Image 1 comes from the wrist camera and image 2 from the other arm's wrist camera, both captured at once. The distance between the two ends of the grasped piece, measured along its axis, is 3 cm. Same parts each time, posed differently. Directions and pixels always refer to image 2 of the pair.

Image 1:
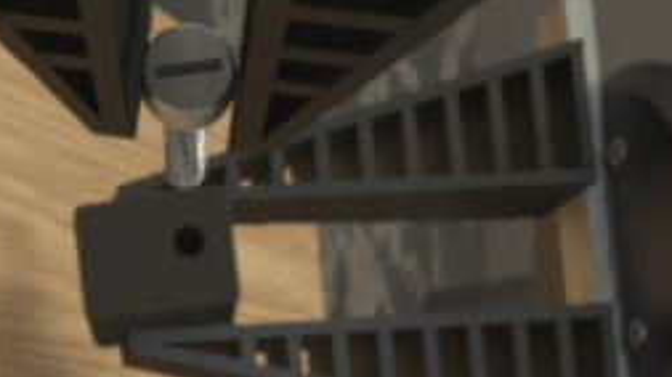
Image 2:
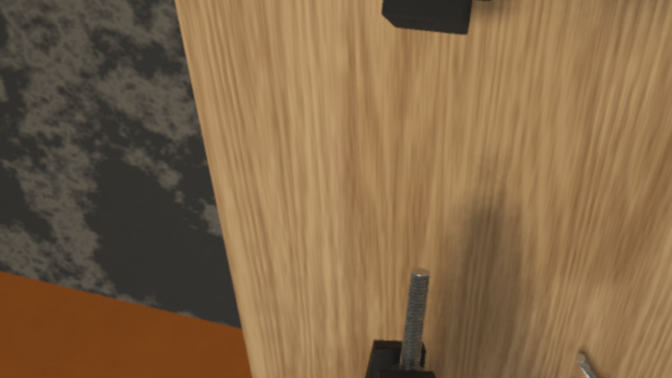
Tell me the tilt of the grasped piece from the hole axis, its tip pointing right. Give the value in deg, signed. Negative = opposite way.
0
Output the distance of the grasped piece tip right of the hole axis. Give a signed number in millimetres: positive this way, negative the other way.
7.3
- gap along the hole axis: 60.6 mm

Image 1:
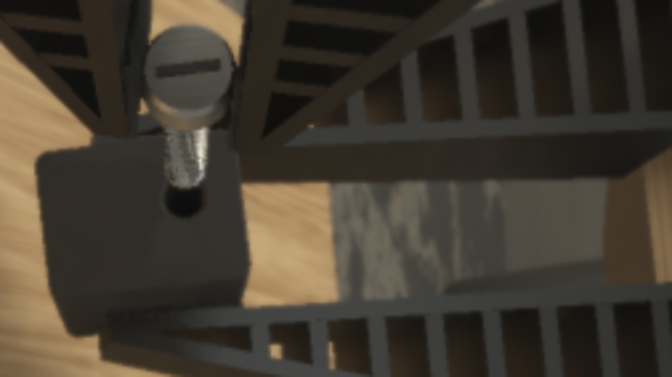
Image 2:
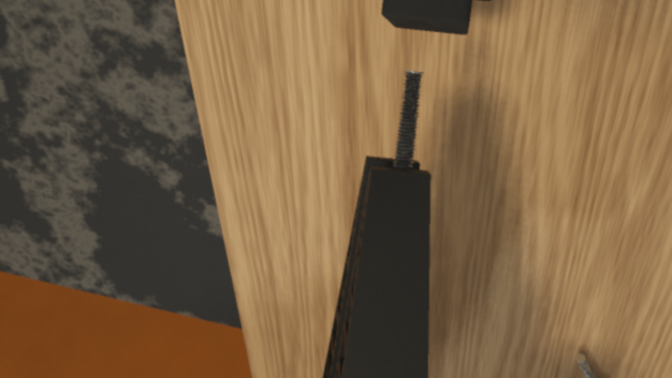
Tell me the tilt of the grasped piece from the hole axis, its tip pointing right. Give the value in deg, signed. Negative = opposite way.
0
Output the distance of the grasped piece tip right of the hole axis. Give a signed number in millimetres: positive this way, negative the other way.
0.0
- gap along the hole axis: 11.7 mm

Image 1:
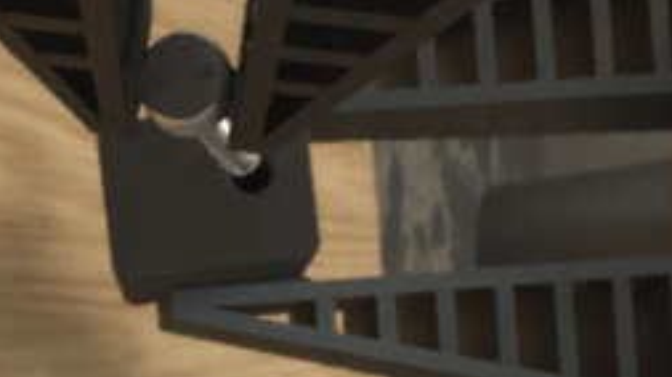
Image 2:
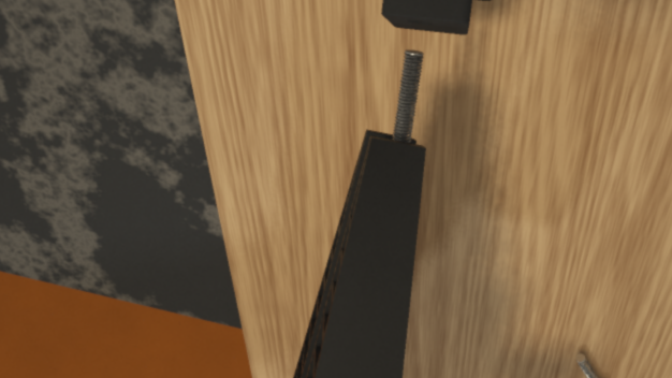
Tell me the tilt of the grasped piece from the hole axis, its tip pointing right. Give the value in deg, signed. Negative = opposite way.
2
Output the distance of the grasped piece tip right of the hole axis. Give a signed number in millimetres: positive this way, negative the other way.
-0.5
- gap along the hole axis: 6.9 mm
